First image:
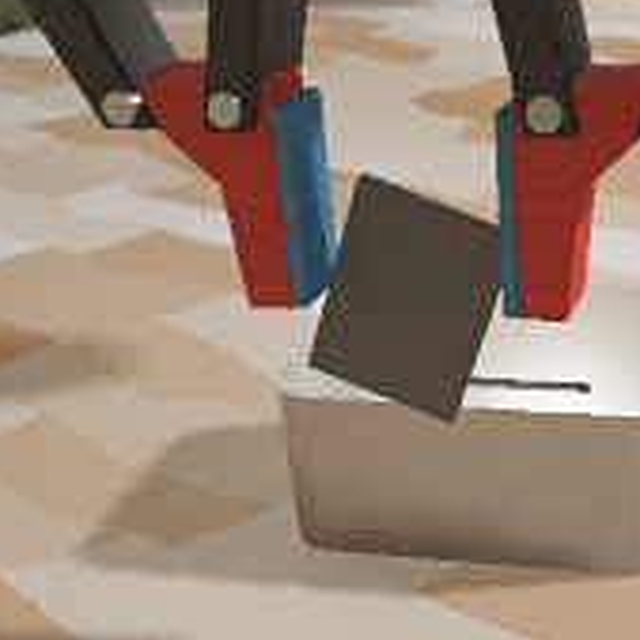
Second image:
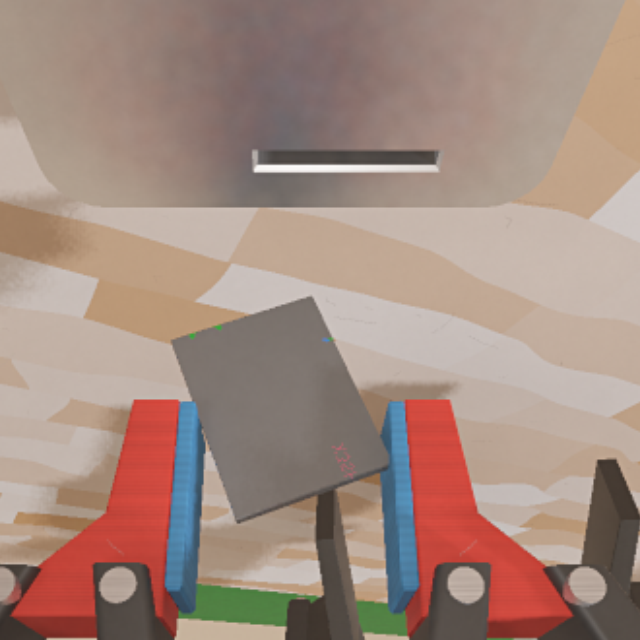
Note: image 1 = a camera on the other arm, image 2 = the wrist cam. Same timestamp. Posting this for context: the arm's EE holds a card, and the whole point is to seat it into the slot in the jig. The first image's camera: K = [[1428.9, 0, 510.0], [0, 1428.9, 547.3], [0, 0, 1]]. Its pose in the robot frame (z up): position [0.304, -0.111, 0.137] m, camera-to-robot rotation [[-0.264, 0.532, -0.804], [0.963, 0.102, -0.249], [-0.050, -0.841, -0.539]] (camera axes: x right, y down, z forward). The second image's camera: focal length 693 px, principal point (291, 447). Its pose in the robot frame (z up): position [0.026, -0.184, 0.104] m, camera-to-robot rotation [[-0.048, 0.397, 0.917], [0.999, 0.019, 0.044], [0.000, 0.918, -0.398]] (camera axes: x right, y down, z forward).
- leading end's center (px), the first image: (381, 393)
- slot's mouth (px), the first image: (516, 384)
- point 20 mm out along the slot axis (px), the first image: (511, 272)
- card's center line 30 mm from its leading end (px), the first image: (435, 217)
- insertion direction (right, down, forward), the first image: [0.05, 0.84, 0.54]
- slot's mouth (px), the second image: (347, 161)
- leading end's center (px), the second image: (242, 320)
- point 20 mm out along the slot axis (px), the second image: (352, 282)
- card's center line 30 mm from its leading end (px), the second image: (310, 481)
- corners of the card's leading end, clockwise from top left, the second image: (170, 339), (311, 294), (311, 302), (172, 346)
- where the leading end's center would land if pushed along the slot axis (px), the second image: (244, 272)
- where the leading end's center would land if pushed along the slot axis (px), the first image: (387, 447)
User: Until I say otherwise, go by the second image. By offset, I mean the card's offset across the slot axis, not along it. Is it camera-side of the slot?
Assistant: No.
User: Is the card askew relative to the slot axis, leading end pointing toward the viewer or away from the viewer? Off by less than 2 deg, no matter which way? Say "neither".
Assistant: neither
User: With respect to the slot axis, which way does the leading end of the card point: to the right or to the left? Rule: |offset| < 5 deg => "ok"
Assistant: left
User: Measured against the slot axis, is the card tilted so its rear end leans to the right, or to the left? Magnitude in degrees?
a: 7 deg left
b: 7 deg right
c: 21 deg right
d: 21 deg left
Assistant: c
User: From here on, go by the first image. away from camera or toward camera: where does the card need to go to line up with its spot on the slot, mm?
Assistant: away from camera, 18.6 mm
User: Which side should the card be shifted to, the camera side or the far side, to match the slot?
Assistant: The far side, 18.6 mm.
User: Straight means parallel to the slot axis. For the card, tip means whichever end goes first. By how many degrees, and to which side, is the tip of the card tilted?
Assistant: 20° to the left
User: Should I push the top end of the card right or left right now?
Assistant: Left
